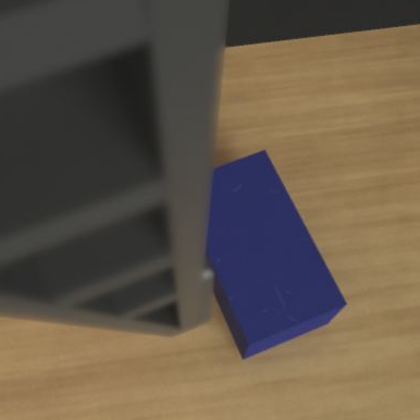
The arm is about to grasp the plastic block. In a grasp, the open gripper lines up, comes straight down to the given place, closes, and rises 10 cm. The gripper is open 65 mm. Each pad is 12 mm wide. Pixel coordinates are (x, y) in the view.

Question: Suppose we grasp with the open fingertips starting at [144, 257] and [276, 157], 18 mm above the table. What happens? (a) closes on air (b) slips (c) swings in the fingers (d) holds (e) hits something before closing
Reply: d
